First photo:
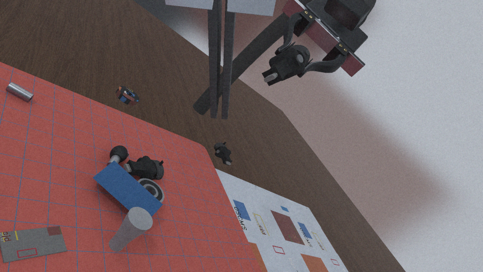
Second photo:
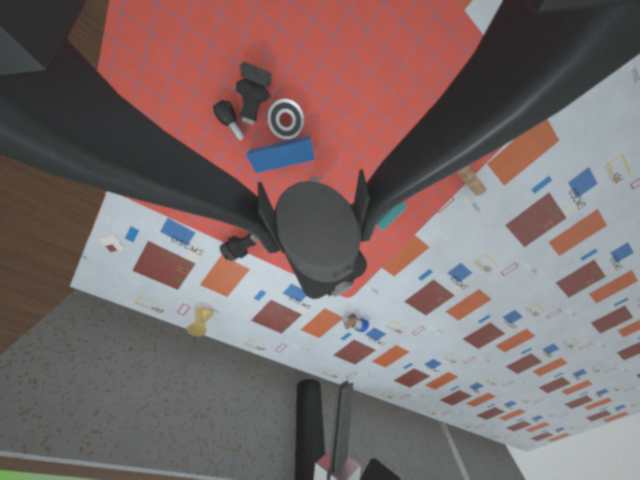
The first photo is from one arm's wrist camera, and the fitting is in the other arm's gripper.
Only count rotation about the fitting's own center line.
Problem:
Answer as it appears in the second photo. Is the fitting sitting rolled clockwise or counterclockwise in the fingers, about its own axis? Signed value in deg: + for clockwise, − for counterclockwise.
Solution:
-21
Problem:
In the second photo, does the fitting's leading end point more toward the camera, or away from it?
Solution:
away
